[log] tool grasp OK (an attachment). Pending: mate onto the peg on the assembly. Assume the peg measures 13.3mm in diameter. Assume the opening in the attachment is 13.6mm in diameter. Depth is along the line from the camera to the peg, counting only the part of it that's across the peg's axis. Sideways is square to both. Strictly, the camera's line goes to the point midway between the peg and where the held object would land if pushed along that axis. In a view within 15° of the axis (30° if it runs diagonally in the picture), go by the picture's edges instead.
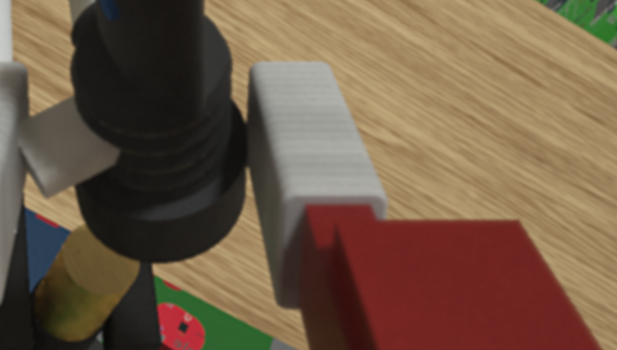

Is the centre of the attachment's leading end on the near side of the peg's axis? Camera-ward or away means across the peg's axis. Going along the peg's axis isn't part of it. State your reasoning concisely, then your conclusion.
Leading end at (161, 188), peg at (101, 257)
Gap along the axis ≈ 28.6 mm
Pushed straight on, it lands at (104, 270)
Its miss has a component of 9.3 px to the near side
Scale that way ≈ 5.28 px/mm
Offset = 9.3 / 5.28 = 1.8 mm
Answer: yes
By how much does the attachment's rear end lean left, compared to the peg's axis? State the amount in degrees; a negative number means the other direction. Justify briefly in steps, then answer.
Leading end at (161, 188)
30 mm back along its center line: (150, 62)
If it were straight, that would be at (241, 69)
The difference has a component of 79.7 px left
At about 8.27 px/mm, that's 79.7 / 8.27 = 9.6 mm
Its rear end leans asin(9.6 / 30) = 19° that way, so its leading end points right
Answer: 19
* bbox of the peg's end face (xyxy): [63, 221, 139, 294]
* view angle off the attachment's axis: 30°
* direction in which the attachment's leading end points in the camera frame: [0.06, 0.58, 0.81]
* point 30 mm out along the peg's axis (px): (160, 168)
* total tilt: 21°
